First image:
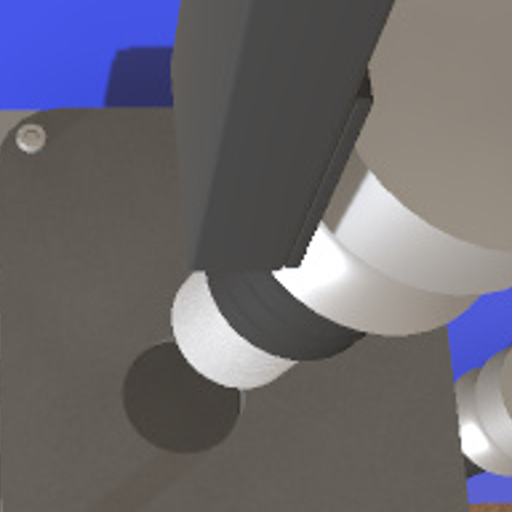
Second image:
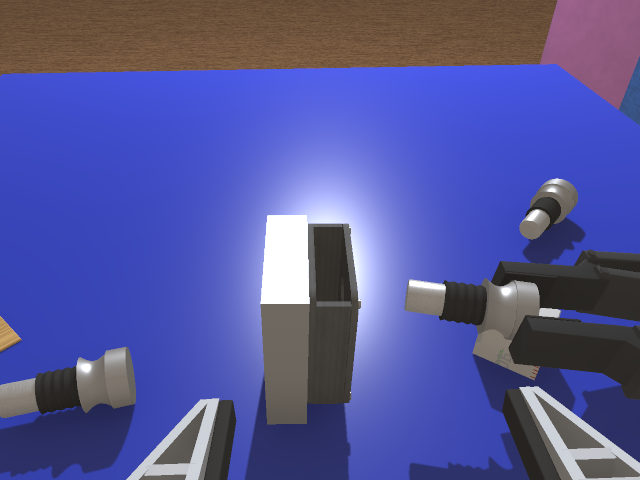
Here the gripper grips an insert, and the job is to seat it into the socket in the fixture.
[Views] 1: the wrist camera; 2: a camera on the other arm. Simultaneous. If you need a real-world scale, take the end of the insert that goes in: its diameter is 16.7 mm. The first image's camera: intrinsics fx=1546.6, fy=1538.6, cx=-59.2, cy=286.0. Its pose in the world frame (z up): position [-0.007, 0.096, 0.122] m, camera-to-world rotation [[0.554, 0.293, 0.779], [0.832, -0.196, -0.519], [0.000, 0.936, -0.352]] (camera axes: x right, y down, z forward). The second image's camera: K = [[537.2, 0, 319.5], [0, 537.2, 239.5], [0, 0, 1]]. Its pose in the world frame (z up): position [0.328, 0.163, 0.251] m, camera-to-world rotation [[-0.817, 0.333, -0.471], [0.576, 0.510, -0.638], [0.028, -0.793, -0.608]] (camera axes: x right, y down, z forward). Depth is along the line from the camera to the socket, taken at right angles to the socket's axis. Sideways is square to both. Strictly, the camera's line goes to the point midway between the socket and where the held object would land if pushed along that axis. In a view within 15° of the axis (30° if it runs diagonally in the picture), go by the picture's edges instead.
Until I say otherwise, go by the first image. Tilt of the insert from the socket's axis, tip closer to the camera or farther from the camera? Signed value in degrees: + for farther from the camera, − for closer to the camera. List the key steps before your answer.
If it were straight, the insert would be seen about 22° from end-on
It's seen about 29° from end-on
Its rear end leans 29 - 22 = 7° farther from the camera, so its tip points closer to the camera
Final answer: -7
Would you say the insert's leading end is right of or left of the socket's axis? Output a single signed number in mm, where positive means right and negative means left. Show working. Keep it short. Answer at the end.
Tip at [232, 327], socket at [182, 395]
Gap along the axis ≈ 30.5 mm
Pushed straight in, it lands at [197, 395]
Its miss has a component of 13.3 px right
Scale that way ≈ 6.99 px/mm
Offset = 13.3 / 6.99 = 1.9 mm
Final answer: 1.9
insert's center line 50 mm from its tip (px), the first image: [422, 158]
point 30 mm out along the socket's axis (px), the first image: [215, 327]
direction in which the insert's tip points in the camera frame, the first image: [-0.20, 0.35, 0.91]
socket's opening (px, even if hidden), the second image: [348, 292]
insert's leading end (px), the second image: [406, 294]
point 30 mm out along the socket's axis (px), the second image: [405, 292]
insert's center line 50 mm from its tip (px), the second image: [504, 309]
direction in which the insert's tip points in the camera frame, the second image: [-0.98, -0.13, 0.11]
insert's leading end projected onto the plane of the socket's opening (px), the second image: [348, 295]
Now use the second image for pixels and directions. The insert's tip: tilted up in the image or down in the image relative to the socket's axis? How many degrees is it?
up, 8°
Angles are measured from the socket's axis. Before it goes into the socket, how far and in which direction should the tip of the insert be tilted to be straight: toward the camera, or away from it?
8° toward the camera
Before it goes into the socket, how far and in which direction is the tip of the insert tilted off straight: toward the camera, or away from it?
8° away from the camera
